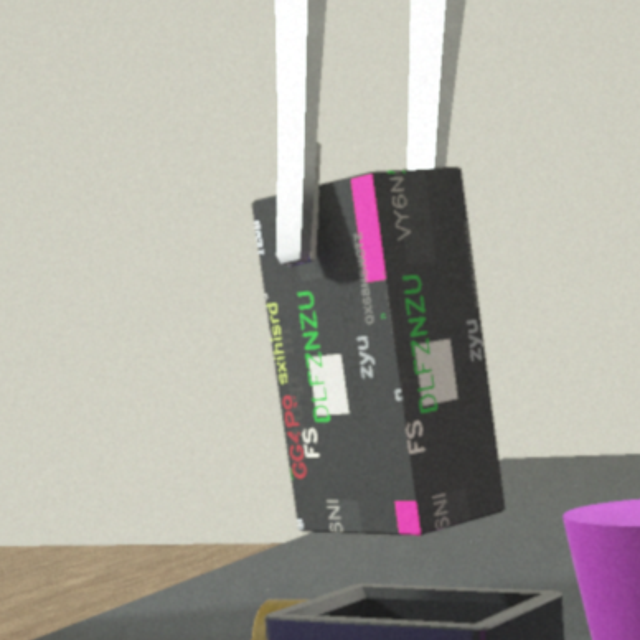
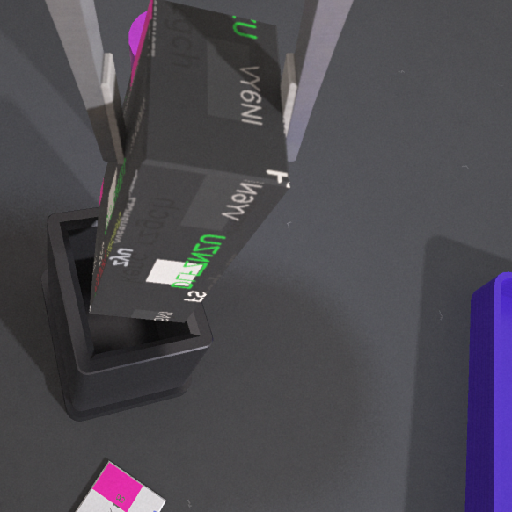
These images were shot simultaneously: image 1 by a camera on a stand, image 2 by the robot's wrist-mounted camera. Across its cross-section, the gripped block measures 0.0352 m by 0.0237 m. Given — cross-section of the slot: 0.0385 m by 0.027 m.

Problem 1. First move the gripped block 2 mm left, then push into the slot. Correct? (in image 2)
Not yet. Swing the gripped block's back end 4° left, pivoting on its lower end. Twist it 17° counterclockwise, as seen from its back end. Then make that move, and push it straight in.

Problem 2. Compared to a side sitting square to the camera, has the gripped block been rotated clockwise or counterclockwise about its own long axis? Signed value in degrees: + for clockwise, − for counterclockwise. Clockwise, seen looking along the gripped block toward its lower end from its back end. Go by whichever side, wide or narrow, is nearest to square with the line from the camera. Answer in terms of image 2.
-19
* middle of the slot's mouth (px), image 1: [413, 603]
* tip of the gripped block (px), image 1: [400, 522]
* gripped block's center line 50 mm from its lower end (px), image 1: [365, 271]
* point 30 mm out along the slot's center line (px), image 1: [404, 454]
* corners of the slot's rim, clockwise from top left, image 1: [296, 612], [365, 588], [530, 594], [470, 621]
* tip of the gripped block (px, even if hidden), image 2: [140, 254]
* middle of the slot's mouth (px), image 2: [128, 277]
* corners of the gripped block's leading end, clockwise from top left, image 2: [102, 192], [183, 204], [181, 321], [91, 312]
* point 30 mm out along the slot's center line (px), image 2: [141, 225]
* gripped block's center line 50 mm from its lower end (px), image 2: [190, 144]
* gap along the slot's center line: 17 mm
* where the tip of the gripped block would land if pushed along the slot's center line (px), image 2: [133, 281]
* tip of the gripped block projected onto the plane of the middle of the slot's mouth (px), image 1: [405, 604]
